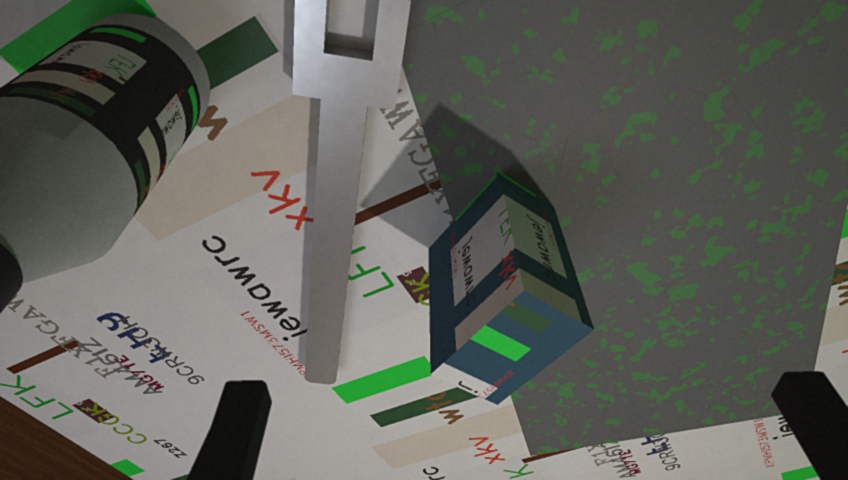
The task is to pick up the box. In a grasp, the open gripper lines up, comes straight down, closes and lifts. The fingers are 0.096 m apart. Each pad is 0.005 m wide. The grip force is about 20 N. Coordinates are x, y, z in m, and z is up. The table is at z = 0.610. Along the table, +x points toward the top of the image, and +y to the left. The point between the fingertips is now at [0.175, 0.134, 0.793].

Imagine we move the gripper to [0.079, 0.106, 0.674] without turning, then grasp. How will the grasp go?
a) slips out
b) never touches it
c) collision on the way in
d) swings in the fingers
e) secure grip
e

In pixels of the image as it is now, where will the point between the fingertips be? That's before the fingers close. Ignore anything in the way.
[524, 304]
